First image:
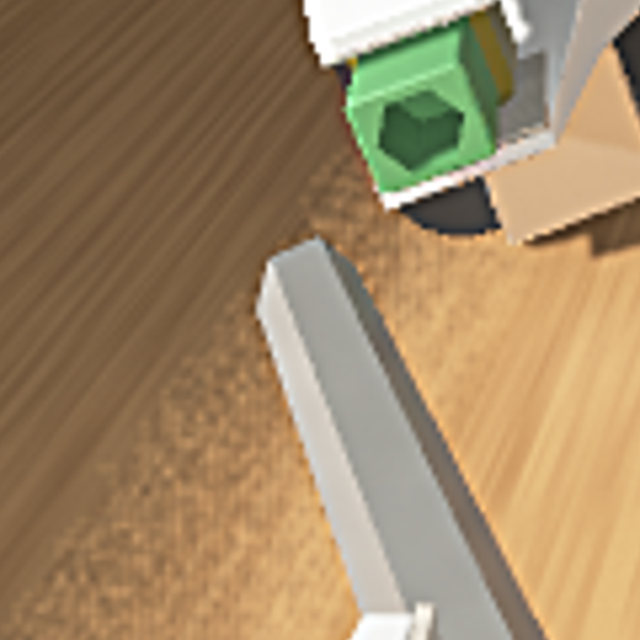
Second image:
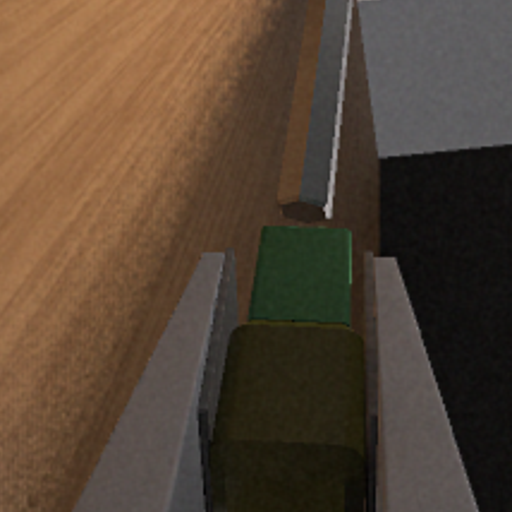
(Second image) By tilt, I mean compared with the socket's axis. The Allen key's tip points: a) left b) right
a
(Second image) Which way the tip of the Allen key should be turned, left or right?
It should be turned to the right.
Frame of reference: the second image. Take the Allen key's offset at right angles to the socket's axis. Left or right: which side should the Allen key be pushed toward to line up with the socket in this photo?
right
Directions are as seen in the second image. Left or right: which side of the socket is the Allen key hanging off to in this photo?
left
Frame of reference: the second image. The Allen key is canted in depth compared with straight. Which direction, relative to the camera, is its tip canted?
Away from the camera
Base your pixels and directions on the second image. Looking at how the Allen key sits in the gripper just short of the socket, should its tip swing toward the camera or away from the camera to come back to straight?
Its tip should swing 20° toward the camera.
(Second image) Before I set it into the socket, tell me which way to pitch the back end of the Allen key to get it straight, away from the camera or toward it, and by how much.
Away from the camera by 20°
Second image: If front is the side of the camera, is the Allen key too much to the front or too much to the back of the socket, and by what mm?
Too much to the back, 10 mm.
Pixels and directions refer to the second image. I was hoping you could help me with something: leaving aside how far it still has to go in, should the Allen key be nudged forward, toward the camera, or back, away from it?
forward
